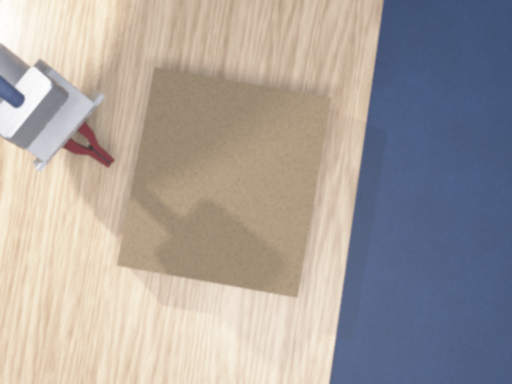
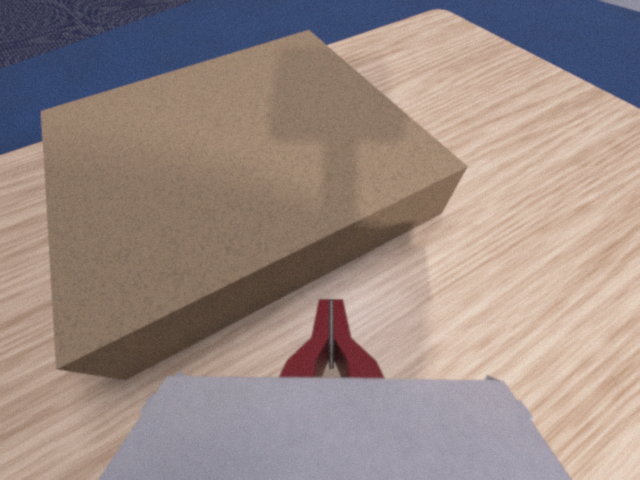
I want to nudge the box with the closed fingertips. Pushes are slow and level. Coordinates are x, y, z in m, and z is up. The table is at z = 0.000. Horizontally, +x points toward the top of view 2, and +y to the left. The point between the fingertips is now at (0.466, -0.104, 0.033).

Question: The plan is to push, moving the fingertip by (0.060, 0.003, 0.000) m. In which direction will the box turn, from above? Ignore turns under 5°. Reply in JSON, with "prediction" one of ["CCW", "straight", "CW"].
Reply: {"prediction": "CCW"}

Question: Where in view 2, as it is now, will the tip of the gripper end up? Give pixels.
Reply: (323, 206)

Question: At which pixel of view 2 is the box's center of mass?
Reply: (239, 162)

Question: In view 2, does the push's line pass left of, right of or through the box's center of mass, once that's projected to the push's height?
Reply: Right of it
